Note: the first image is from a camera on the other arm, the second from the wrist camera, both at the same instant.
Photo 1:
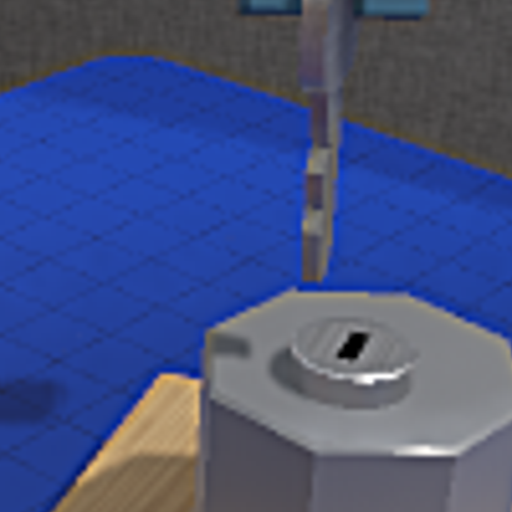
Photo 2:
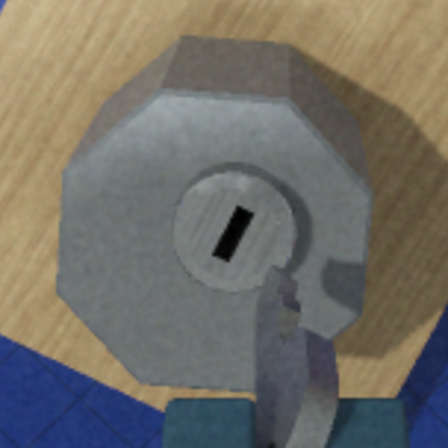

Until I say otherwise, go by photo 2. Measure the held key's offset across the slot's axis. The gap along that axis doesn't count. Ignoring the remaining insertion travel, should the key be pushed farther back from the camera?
No.

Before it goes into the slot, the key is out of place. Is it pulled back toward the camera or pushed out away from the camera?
Pushed out

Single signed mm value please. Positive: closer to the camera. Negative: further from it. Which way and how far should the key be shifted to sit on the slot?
1.6

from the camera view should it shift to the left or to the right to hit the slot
to the left

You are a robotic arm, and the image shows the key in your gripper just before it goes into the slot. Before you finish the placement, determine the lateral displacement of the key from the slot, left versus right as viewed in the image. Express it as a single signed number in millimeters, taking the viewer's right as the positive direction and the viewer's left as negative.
+6.9 mm
